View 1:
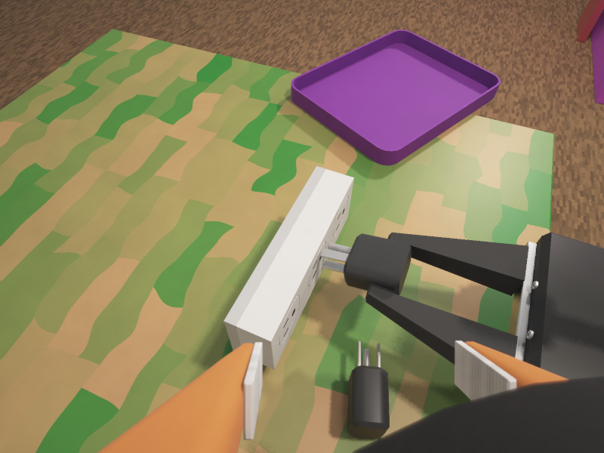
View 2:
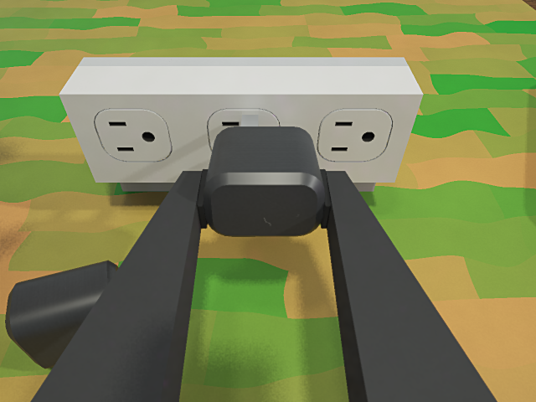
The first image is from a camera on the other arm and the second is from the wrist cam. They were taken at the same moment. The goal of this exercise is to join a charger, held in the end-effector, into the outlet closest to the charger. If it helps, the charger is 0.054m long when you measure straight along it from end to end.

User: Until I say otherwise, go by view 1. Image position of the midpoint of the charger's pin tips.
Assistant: [325, 252]
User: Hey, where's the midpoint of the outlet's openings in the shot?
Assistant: [317, 263]
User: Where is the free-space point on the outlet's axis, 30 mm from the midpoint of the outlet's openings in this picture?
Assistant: [359, 279]
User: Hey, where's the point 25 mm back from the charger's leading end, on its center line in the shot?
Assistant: [360, 260]
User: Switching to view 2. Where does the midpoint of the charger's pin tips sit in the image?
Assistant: [263, 131]
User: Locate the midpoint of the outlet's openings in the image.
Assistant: [244, 136]
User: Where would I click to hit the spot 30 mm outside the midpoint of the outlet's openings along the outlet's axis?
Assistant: [241, 187]
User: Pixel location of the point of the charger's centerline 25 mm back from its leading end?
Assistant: [263, 161]
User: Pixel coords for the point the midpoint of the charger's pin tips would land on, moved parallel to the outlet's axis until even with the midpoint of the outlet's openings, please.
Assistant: [263, 127]
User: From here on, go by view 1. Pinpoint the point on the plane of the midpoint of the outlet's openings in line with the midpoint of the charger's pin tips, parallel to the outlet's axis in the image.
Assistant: [322, 251]
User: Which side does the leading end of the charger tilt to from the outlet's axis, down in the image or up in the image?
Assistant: down
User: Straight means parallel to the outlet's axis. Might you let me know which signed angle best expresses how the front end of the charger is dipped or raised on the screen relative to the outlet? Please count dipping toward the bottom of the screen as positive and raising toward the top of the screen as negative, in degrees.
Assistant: +6°
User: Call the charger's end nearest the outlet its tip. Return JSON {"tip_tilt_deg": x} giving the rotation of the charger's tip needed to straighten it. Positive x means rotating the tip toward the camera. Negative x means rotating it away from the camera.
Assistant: {"tip_tilt_deg": 9}
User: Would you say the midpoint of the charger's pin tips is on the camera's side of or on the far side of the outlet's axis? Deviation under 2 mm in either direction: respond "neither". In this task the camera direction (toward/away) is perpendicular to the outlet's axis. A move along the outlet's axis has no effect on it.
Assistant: neither
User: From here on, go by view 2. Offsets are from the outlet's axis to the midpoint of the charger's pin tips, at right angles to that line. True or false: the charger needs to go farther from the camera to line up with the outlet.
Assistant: True
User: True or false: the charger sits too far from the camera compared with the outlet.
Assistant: False
